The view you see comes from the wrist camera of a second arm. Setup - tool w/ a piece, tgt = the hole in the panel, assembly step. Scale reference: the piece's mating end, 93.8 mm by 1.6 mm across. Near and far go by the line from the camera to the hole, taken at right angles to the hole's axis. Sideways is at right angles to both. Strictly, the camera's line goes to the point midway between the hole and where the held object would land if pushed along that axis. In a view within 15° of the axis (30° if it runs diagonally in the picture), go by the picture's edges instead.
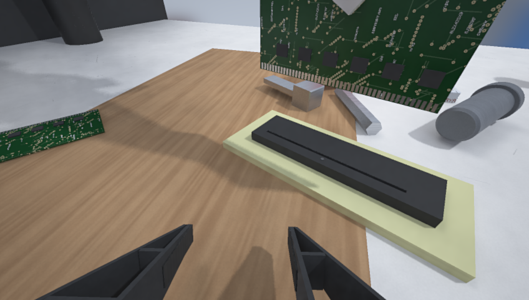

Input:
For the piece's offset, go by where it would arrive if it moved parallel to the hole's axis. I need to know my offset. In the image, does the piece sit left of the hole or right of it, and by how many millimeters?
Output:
Left of it, 5.4 mm

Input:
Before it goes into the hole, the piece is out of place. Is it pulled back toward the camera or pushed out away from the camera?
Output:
Pushed out

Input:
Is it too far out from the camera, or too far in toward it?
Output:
Too far out from the camera, 2.5 mm.
